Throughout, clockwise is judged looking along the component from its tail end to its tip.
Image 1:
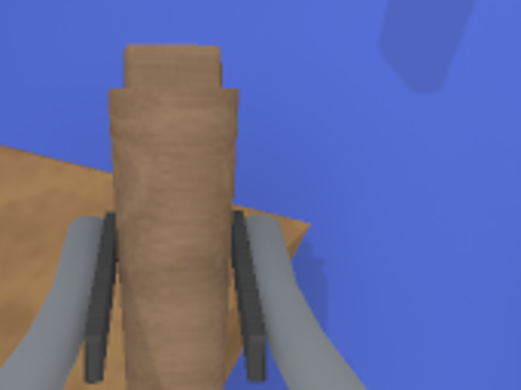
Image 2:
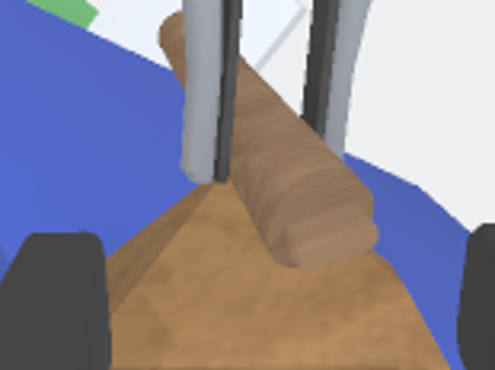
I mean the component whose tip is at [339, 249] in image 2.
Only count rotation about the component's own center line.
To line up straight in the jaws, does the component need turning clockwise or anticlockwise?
Anticlockwise
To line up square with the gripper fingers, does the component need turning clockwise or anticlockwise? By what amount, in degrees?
18 deg anticlockwise
